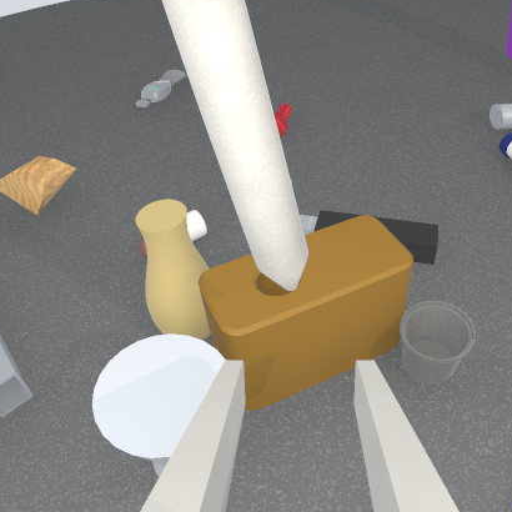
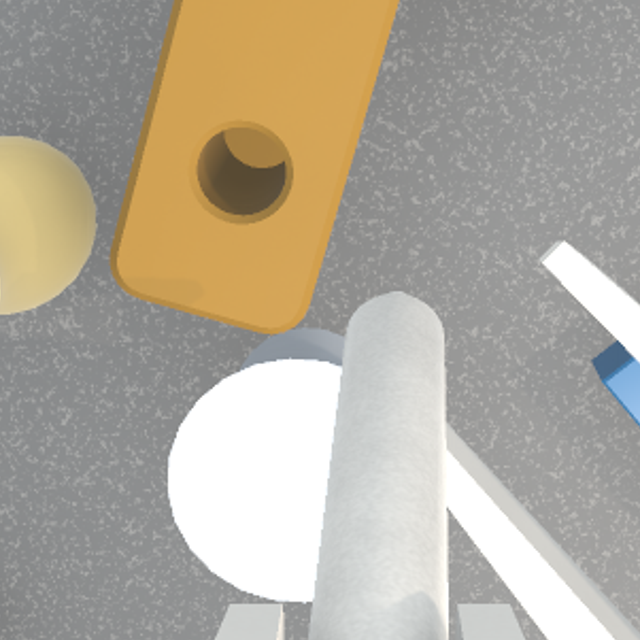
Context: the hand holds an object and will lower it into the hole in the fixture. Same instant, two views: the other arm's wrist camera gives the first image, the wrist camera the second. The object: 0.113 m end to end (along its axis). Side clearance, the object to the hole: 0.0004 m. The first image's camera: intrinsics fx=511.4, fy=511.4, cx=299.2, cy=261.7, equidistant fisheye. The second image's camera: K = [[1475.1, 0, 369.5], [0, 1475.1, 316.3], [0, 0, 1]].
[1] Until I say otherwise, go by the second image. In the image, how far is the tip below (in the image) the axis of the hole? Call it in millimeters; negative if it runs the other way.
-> 16

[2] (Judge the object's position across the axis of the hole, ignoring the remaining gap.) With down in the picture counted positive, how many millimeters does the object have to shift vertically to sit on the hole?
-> -16 mm

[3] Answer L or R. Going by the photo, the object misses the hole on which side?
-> R

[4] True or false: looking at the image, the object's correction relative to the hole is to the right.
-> False

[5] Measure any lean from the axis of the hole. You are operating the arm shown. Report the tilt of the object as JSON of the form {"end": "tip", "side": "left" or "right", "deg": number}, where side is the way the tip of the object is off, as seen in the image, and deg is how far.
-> {"end": "tip", "side": "right", "deg": 2}

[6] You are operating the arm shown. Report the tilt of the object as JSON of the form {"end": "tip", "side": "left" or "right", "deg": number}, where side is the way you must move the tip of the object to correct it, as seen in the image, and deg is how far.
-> {"end": "tip", "side": "left", "deg": 2}

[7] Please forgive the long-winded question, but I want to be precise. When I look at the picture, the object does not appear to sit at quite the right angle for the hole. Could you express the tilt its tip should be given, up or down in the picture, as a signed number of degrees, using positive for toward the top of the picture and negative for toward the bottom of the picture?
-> -10°

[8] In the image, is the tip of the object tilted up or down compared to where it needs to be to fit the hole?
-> up

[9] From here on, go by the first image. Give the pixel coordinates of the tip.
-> [291, 286]

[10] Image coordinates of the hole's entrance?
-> [276, 278]

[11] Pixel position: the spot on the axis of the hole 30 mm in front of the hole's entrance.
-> [271, 215]

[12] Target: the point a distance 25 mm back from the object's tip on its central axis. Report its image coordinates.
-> [272, 226]

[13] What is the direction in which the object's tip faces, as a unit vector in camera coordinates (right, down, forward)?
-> [0.18, 0.65, 0.74]

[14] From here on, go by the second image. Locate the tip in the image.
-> [397, 301]

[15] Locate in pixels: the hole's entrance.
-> [240, 172]

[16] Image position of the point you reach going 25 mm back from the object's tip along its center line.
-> [393, 374]

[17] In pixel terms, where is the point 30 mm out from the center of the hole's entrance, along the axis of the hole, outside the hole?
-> [224, 206]

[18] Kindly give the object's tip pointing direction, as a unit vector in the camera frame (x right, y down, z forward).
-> [0.04, -0.43, 0.90]

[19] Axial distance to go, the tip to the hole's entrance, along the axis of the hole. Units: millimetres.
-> 27 mm

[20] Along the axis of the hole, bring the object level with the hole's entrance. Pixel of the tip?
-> [394, 261]

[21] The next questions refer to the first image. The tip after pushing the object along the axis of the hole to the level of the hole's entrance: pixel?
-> [294, 342]
